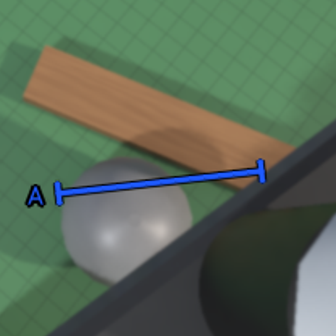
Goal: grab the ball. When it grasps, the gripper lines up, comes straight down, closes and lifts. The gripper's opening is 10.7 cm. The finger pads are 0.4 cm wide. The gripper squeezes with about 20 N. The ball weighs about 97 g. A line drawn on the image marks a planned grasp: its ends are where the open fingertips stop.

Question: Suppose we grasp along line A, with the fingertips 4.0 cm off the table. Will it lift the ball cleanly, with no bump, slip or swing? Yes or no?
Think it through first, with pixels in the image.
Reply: Open fingertips: [58, 193] and [261, 171]
Way in: clear.
The fingers overlap it by 2.3 cm from their tips.
They meet a corner or a slope.
That's too steep for friction to hold.
Answer: No
